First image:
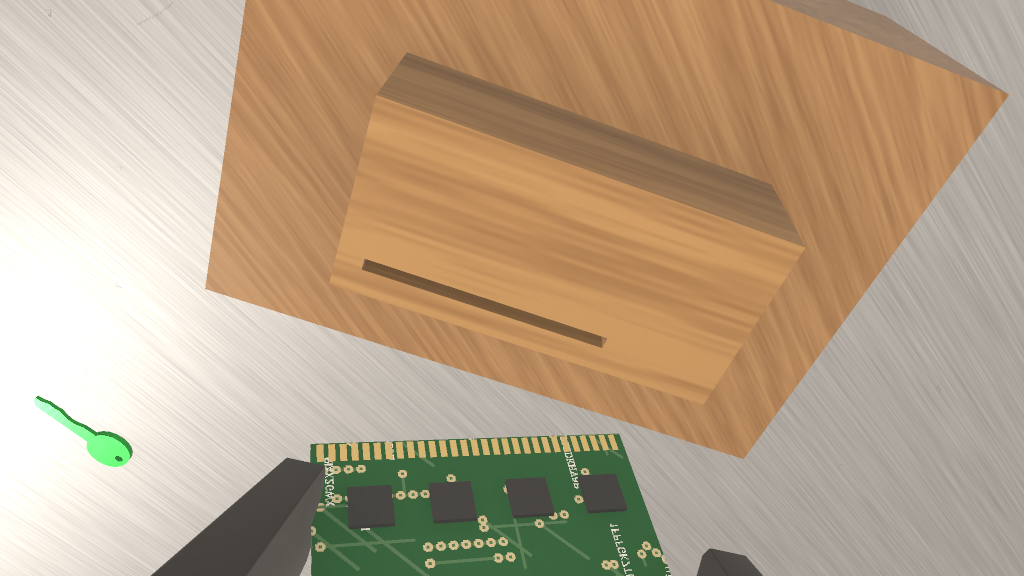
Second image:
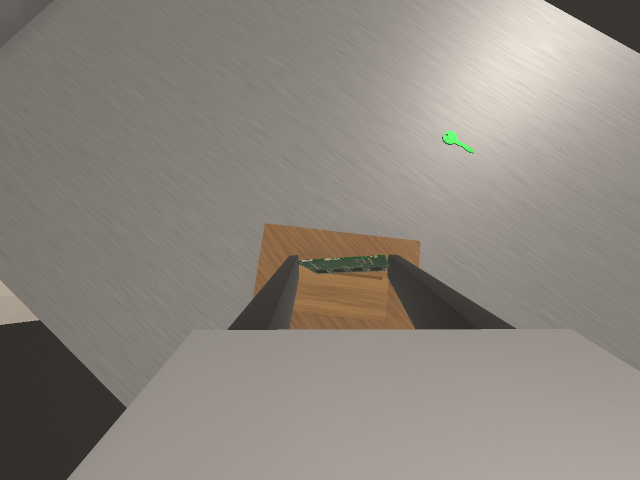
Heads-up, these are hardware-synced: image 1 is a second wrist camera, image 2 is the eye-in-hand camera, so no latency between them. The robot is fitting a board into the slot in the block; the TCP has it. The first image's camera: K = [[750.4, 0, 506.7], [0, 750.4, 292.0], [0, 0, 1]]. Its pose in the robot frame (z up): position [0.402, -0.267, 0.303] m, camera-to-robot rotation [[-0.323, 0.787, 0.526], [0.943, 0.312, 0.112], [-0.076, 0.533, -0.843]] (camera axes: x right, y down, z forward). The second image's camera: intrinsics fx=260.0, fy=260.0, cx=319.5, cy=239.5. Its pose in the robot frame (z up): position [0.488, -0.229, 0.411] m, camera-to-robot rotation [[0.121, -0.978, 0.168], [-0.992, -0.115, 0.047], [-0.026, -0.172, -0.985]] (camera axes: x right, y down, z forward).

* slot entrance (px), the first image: (486, 304)
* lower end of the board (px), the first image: (473, 440)
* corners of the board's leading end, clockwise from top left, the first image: (315, 443), (614, 433), (612, 437), (315, 448)
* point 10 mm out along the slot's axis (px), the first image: (481, 328)
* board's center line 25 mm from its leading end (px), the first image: (497, 564)
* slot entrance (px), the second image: (350, 274)
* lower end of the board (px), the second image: (352, 271)
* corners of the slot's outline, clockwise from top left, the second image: (319, 269), (381, 276), (381, 280), (319, 272)
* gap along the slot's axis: 46 mm
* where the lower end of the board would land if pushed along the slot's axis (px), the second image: (348, 274)
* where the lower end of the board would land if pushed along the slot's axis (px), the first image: (494, 307)

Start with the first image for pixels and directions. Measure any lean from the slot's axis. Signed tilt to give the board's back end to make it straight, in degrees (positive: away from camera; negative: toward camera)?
-9°

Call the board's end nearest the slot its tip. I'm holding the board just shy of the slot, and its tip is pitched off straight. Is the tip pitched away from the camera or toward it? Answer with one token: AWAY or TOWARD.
TOWARD

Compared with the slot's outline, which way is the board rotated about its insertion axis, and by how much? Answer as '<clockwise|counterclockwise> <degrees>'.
counterclockwise 7

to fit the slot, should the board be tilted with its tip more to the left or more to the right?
right

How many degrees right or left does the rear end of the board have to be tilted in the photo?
17° left.

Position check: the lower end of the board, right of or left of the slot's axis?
right

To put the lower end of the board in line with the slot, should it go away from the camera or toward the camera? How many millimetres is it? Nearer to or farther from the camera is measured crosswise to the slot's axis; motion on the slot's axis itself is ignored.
0 mm

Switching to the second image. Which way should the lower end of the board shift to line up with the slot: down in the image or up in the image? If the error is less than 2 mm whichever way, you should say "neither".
neither
